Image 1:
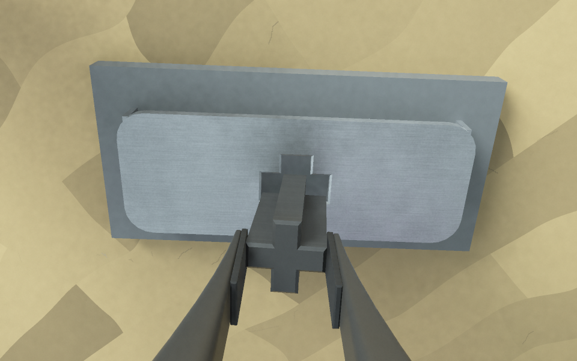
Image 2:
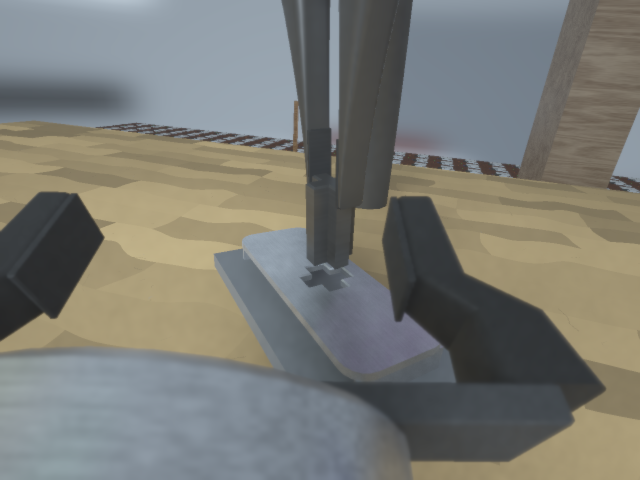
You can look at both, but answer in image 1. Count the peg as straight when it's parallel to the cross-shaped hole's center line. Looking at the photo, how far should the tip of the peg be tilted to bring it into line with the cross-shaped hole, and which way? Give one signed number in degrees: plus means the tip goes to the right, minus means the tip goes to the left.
-3°
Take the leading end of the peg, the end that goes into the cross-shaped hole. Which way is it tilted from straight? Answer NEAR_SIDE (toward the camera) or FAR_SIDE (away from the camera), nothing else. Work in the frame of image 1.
FAR_SIDE
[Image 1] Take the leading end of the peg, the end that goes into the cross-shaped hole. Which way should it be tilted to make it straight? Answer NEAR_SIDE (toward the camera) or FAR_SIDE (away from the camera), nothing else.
NEAR_SIDE
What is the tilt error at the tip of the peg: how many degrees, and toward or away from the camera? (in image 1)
5° away from the camera
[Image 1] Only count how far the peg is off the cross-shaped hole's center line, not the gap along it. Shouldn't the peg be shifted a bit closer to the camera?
Yes
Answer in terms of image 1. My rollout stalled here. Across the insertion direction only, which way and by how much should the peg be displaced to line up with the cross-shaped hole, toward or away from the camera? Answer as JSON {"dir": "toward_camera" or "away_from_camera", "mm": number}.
{"dir": "toward_camera", "mm": 1.3}
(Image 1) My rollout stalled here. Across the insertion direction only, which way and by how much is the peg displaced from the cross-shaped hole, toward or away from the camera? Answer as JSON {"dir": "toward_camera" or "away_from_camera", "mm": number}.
{"dir": "away_from_camera", "mm": 1.3}
